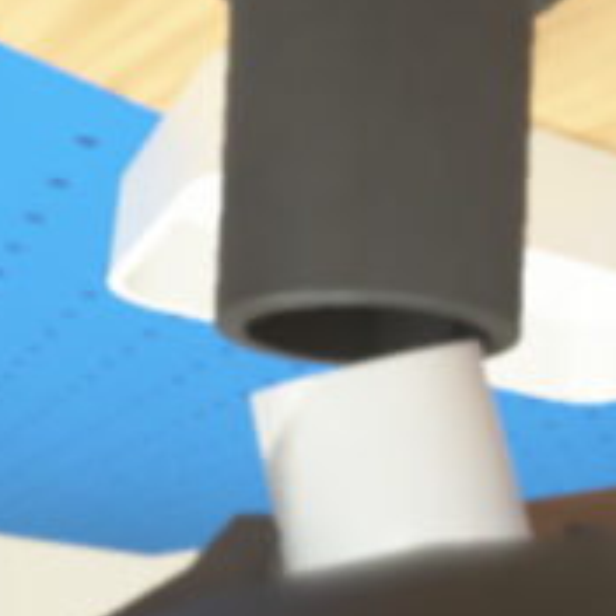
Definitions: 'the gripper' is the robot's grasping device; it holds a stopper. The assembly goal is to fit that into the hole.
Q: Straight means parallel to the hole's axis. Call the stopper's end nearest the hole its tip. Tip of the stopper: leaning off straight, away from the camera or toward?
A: Toward

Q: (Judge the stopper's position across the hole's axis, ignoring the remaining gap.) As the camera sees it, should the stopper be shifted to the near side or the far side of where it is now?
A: the far side

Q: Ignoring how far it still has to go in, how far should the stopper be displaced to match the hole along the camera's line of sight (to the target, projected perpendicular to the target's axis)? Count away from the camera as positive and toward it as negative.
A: +4.0 mm

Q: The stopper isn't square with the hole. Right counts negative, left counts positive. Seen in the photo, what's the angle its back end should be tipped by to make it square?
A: 16°

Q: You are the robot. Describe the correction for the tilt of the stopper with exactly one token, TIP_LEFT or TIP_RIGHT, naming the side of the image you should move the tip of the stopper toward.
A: TIP_RIGHT
